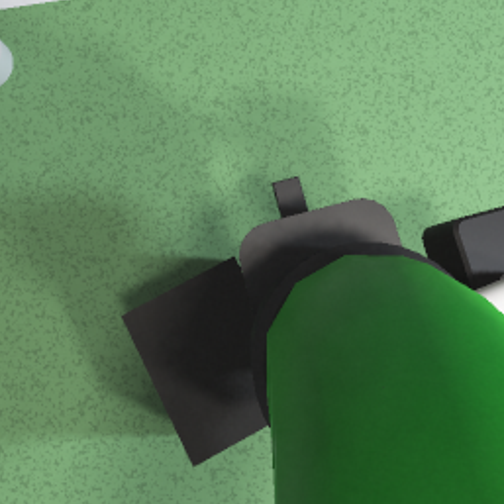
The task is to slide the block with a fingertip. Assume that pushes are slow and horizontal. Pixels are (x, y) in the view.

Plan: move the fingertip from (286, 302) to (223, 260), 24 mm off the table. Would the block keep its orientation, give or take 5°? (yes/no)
no
